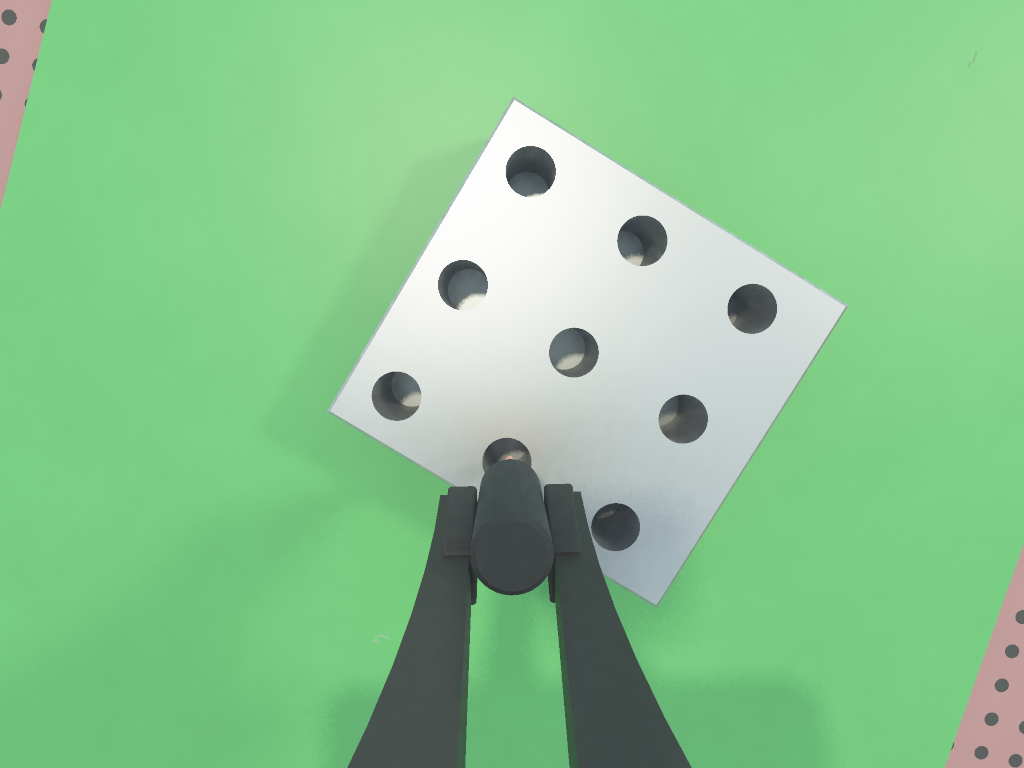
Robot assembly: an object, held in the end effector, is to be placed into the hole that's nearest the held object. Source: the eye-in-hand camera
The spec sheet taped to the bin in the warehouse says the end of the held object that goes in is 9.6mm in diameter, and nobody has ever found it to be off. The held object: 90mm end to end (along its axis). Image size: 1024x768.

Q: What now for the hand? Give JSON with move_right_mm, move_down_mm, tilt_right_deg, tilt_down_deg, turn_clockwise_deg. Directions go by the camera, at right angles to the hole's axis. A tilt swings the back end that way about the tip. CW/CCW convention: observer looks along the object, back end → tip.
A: {"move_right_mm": -0.7, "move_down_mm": 1.0, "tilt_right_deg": 0, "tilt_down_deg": 0, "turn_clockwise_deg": 0}
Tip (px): [509, 459]
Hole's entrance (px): [506, 462]
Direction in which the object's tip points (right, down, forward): [-0.01, -0.08, 1.00]
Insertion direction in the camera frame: [-0.01, -0.08, 1.00]
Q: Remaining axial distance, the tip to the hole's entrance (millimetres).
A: Can't tell exactly when looking along the axis: about 0 to 4 mm. A side view would help.
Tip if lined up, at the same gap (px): [506, 462]
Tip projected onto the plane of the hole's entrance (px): [509, 458]
